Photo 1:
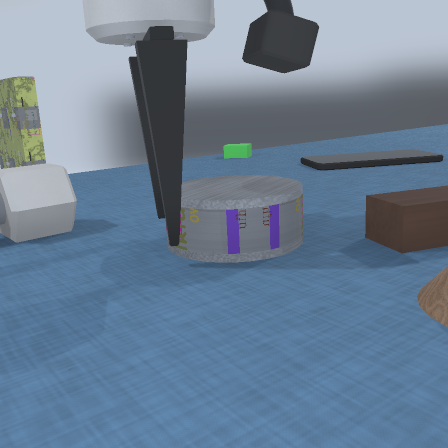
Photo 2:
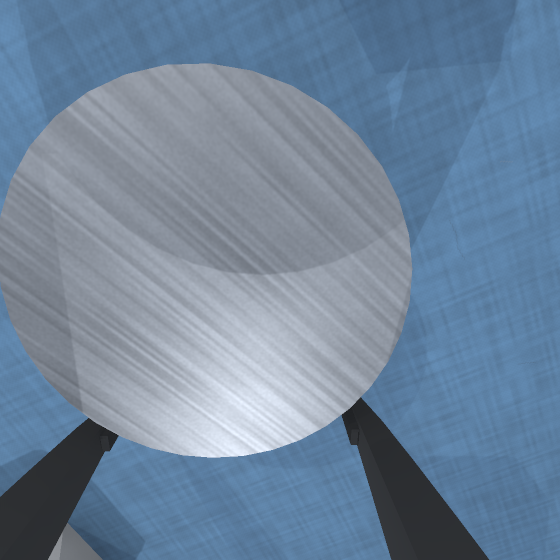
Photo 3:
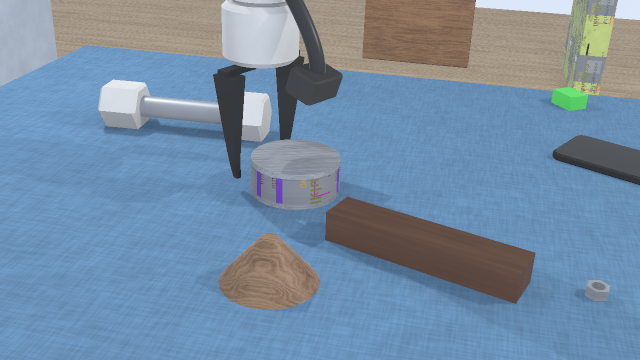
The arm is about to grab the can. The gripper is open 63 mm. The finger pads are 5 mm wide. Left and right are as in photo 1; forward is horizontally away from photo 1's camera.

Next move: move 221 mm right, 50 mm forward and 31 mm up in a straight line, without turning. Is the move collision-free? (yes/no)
no
